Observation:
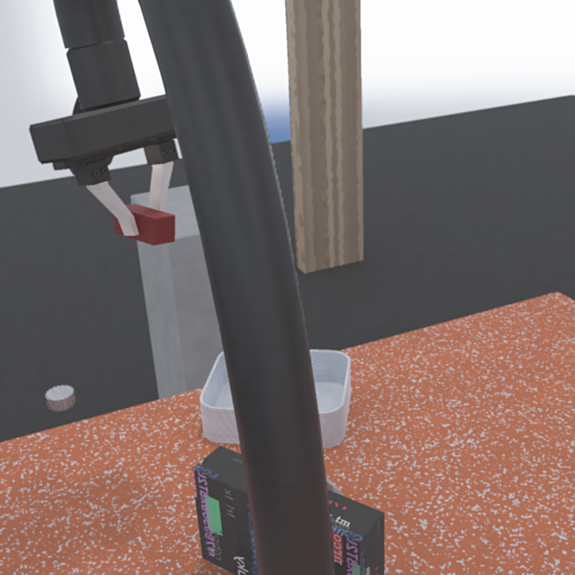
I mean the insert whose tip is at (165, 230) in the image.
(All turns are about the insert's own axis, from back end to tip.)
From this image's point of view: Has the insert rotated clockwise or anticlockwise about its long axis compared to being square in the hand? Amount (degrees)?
10° clockwise
